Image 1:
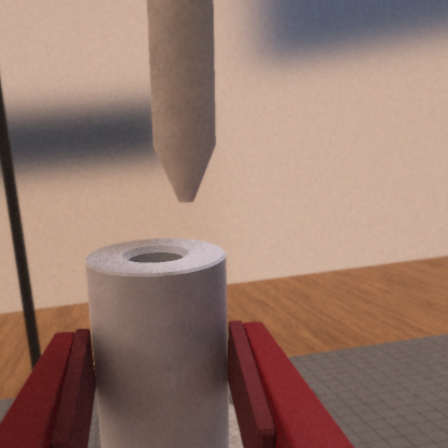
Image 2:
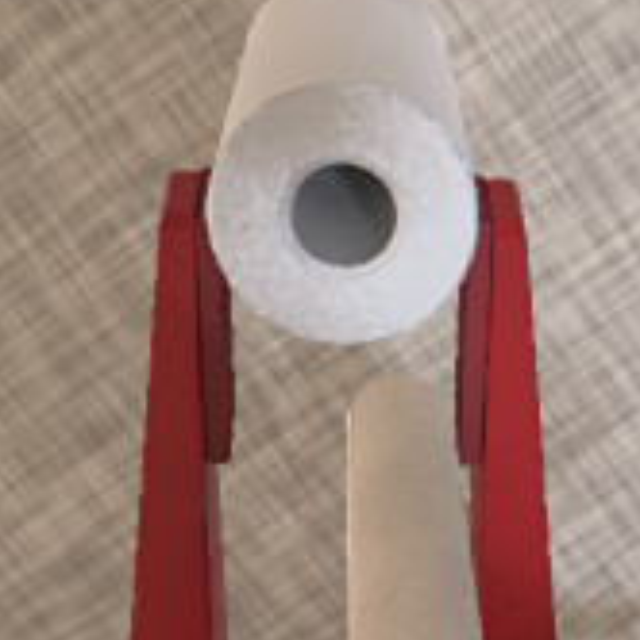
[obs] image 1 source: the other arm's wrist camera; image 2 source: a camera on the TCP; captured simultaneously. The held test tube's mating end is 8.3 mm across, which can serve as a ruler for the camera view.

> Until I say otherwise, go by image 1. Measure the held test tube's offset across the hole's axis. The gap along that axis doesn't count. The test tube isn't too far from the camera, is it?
No, it isn't.

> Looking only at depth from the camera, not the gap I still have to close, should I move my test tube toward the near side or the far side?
Toward the far side.

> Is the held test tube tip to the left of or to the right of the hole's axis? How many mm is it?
right, 4.9 mm
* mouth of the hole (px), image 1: [155, 253]
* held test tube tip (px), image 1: [186, 201]
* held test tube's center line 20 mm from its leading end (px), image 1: [181, 45]
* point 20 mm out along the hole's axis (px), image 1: [148, 126]
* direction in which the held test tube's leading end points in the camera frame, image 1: [0.03, 0.97, 0.25]
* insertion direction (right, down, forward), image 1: [0.04, 0.97, 0.26]
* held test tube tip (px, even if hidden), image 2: [398, 390]
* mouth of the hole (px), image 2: [343, 219]
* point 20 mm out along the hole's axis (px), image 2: [341, 293]
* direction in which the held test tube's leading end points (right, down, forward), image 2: [-0.11, -0.47, 0.87]
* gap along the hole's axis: 10.1 mm
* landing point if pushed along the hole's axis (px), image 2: [396, 348]
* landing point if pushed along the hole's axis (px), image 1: [188, 272]
